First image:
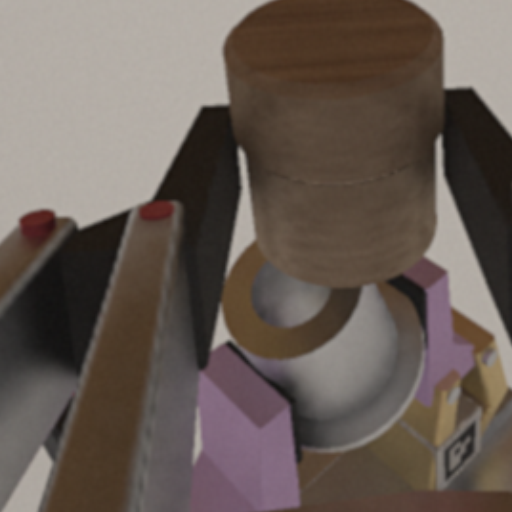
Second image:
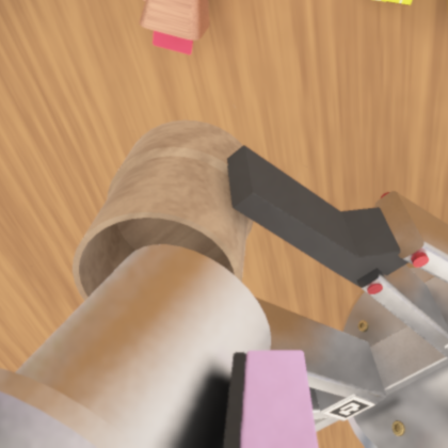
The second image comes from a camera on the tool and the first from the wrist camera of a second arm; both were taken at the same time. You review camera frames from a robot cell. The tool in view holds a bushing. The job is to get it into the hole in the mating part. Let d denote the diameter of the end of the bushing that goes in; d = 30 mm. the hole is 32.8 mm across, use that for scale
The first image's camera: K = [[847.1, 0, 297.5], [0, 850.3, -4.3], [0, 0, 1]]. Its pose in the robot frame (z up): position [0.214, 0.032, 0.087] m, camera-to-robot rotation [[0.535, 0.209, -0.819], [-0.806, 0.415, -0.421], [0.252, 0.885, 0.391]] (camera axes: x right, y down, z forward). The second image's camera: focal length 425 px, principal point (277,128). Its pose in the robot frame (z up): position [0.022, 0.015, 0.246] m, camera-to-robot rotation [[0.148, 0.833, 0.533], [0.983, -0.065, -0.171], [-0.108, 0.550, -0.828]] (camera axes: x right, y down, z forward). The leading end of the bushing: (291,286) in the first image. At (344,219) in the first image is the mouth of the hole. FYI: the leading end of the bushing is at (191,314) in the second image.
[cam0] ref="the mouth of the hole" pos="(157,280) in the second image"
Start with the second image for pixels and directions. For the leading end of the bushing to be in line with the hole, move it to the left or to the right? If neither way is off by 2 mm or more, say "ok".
Left

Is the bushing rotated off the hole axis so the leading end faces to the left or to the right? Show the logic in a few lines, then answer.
Leading end at (191,314)
20 mm back along its center line: (115,428)
If it were straight, that would be at (163,438)
The difference has a component of 49.5 px to the left
At about 7.55 px/mm, that's 49.5 / 7.55 = 6.6 mm
Its rear end leans asin(6.6 / 20) = 19° that way, so its leading end points to the right
Final answer: Right

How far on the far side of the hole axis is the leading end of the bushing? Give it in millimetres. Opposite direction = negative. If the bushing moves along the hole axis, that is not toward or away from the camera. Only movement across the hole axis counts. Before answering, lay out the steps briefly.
The second image: leading end at (191,314), hole at (157,280)
The first image: leading end at (291,286), hole at (344,219)
Let g be the gap along the axis, d the offset away from the second image's camera, and s the offset to the right in the second image
s ≈ 7.8 mm
In the second image it looks 3.9 mm out along the axis: 0.73 g + 0.68 d - 0.04 s = 3.9
In the first image it looks -11.6 mm across the axis (right is positive): 0.86 d - 0.51 s = -11.6
Solving: g = 14.0 mm, d = -8.9 mm
Final answer: -8.9
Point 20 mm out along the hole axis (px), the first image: (350,296)
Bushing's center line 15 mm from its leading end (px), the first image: (314,323)
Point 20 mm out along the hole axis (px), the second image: (127,369)
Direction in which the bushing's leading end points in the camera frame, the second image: [0.34, -0.40, 0.85]
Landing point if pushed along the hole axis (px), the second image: (203,258)
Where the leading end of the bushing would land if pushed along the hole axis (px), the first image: (285,231)

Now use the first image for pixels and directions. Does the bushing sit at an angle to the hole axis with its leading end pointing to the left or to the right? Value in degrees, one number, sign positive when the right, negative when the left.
-15

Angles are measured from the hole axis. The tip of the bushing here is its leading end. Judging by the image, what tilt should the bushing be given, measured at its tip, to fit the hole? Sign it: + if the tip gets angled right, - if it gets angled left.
15°
